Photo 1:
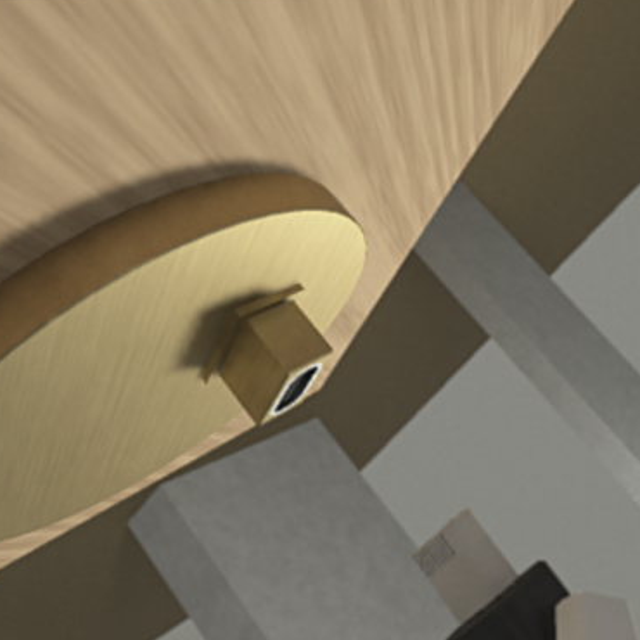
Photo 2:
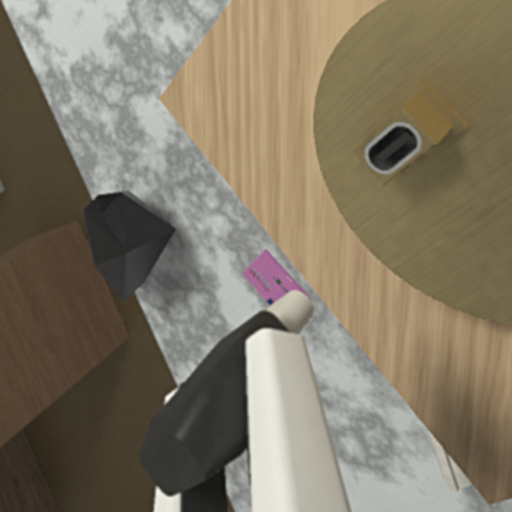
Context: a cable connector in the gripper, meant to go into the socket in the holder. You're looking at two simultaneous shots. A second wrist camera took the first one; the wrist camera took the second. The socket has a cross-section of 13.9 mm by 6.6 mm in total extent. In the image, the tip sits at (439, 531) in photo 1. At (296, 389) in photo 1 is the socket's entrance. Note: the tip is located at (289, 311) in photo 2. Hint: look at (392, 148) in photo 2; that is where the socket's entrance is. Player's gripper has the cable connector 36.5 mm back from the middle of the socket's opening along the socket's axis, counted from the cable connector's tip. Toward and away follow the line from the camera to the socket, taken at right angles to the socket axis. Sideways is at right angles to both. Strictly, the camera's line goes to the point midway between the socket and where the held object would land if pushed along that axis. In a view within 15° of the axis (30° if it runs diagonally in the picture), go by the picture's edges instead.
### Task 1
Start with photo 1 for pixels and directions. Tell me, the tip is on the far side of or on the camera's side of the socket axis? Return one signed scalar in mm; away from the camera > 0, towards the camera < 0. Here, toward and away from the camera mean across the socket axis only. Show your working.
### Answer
Photo 1: tip at (439, 531), socket at (296, 389)
Photo 2: tip at (289, 311), socket at (392, 148)
Let g be the gap along the axis, d the offset away from photo 1's camera, and s the offset to the right in photo 1
s ≈ 3.9 mm
In photo 1 it looks 29.2 mm out along the axis: 0.97 g + 0.26 d = 29.2
In photo 2 it looks 37.4 mm out along the axis: 0.51 g - 0.73 d + 0.44 s = 37.4
Solving: g = 36.4 mm, d = -23.5 mm
Answer: -23.5

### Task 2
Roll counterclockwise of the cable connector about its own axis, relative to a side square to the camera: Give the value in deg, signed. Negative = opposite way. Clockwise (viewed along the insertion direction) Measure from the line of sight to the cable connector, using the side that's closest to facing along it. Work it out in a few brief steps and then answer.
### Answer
Across its tip, its midline runs from (425, 542) to (453, 521)
Square to the camera, that would run from (423, 545) to (455, 518)
So it's rolled about 35° clockwise
Answer: -35

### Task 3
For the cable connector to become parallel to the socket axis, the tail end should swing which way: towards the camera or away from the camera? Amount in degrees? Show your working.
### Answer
If it were straight, the cable connector would be seen about 89° from end-on
It's seen about 87° from end-on
Its tail end leans 89 - 87 = 2° towards the camera, so its tip points away from the camera
Answer: Away, 2°
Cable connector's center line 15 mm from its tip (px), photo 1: (504, 621)
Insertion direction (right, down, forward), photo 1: [-0.66, -0.71, 0.25]
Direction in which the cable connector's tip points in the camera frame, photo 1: [-0.63, -0.72, 0.29]
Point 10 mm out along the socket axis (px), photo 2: (375, 165)
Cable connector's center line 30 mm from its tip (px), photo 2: (204, 423)
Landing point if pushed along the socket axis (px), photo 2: (364, 227)
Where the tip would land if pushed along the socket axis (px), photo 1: (291, 344)
